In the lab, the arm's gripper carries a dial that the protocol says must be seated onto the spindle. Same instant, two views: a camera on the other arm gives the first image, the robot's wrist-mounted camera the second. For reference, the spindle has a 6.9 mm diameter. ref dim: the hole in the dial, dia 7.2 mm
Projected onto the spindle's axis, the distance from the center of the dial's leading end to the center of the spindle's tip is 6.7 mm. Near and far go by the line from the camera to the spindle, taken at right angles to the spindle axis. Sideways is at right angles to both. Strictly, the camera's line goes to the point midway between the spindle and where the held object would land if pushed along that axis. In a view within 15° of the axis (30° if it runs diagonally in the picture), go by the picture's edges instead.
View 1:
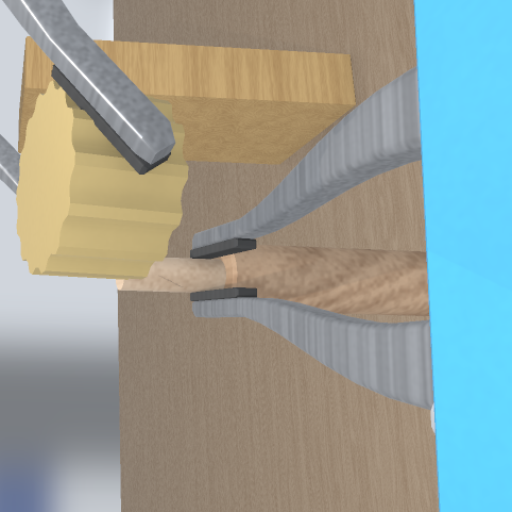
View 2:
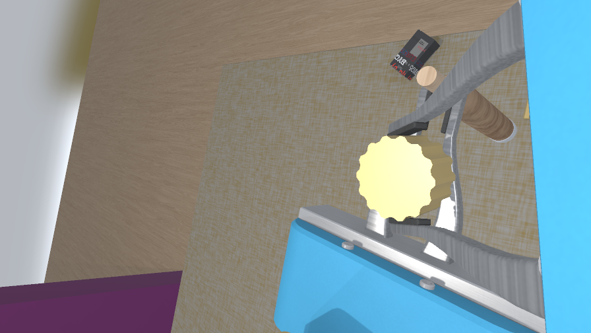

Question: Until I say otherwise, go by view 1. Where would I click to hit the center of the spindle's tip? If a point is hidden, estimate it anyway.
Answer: (119, 272)
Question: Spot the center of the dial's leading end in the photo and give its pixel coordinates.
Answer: (137, 190)
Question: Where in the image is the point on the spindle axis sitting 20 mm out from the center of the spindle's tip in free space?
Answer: (20, 269)
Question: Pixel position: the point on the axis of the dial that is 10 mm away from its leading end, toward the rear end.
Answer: (70, 183)
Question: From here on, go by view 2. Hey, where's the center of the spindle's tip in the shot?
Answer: (426, 75)
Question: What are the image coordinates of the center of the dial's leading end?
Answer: (414, 173)
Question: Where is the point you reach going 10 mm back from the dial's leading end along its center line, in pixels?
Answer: (399, 177)
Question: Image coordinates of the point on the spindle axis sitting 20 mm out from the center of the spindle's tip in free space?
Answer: (400, 56)
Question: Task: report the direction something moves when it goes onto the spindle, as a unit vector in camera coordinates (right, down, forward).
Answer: [0.68, 0.09, 0.72]
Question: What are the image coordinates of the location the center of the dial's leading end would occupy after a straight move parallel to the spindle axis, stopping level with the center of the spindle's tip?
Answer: (423, 175)
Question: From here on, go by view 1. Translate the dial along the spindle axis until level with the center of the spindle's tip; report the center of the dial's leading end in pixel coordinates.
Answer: (183, 192)
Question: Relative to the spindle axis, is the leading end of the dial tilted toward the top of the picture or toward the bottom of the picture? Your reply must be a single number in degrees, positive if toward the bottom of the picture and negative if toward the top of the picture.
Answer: +2
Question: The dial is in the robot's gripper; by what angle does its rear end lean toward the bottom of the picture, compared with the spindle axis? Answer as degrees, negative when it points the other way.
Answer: -2
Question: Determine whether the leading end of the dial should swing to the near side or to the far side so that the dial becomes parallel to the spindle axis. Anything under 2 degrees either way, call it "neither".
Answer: Near side
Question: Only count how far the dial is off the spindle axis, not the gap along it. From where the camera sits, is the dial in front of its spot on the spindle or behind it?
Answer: in front
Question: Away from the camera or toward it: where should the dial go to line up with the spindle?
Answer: Away from it
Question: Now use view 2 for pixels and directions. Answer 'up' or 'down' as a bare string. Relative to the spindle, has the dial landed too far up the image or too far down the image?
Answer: down
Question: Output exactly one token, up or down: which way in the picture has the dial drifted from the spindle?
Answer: down
